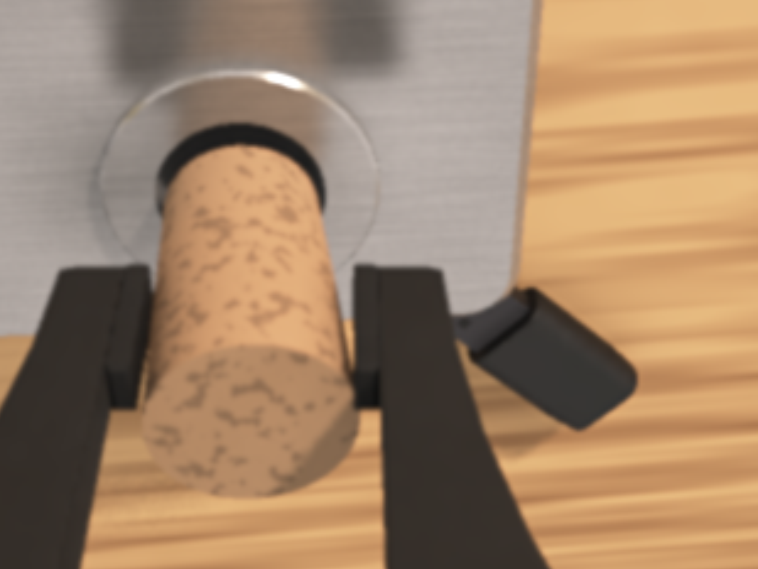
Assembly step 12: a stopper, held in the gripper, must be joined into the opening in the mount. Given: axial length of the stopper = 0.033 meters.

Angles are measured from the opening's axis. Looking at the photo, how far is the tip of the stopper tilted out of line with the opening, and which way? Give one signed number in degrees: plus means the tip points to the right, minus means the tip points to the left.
-3°
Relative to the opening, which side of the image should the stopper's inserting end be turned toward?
Right
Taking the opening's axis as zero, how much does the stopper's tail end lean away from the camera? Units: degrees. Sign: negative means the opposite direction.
0
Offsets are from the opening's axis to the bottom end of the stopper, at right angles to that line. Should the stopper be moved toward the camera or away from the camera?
toward the camera
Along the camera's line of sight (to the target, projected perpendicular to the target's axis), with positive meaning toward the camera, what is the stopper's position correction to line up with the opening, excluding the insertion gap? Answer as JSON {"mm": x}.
{"mm": 0.8}
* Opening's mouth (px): [240, 196]
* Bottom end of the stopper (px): [241, 211]
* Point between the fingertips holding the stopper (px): [252, 284]
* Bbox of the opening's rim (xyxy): [154, 122, 325, 263]
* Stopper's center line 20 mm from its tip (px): [247, 330]
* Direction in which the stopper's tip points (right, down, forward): [-0.09, -0.65, 0.76]
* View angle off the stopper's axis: 35°
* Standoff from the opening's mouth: 1.8 mm
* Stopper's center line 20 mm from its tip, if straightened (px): [238, 330]
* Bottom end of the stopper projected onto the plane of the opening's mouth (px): [241, 202]
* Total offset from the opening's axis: 0.8 mm
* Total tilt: 3°
